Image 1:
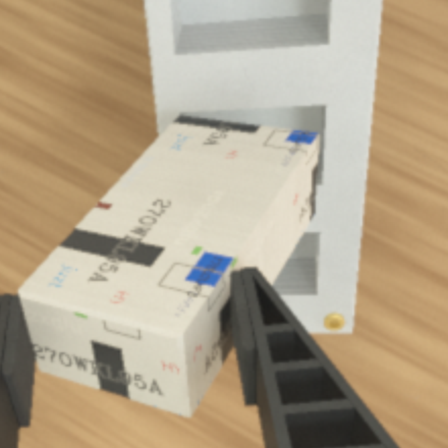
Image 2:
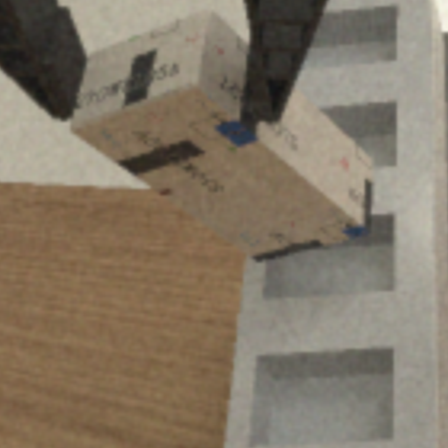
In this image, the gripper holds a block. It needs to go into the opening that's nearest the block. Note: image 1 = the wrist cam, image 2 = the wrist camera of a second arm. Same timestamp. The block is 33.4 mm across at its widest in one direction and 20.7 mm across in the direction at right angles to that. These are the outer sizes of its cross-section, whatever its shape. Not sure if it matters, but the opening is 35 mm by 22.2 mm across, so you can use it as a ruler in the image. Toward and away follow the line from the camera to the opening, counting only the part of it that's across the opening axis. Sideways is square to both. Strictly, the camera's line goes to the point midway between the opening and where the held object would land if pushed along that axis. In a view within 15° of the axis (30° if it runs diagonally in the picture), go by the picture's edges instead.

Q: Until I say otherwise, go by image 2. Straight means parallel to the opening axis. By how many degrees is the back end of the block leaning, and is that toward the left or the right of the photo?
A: 18°, toward the left.

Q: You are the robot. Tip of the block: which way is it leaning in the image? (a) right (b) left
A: a

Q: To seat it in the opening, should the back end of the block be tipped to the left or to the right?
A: right

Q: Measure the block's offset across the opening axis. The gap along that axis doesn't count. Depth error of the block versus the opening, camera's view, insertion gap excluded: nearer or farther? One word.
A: farther

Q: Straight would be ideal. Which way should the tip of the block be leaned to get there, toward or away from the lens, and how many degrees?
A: Away from the lens, 9°

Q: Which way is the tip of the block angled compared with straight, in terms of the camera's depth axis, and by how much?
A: Toward the camera, 9°

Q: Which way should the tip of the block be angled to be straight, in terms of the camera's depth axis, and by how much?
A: Away from the camera, 9°
